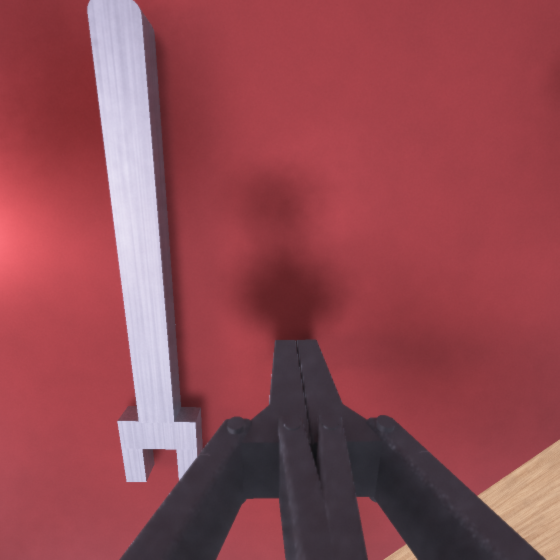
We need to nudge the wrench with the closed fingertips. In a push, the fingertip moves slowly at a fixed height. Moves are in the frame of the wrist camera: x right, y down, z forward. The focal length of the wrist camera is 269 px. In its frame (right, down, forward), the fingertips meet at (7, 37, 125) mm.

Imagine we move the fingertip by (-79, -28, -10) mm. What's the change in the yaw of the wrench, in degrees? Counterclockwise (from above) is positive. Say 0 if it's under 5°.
0
